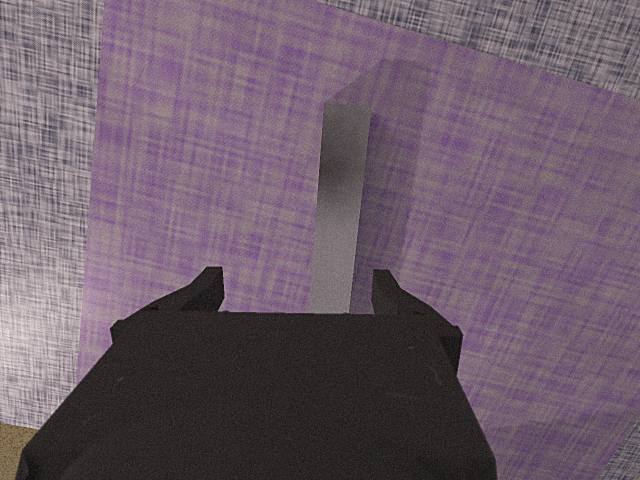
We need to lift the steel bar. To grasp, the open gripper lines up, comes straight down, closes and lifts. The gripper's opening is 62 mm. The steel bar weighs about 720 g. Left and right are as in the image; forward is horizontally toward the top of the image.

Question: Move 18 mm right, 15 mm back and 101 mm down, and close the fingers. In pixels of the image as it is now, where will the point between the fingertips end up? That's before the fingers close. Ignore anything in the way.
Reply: [334, 237]

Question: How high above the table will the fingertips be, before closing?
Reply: 6 mm

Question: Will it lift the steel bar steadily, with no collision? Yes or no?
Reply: Yes

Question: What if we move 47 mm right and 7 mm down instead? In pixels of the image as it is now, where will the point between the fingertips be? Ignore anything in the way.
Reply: [406, 276]

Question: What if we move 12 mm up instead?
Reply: [295, 297]
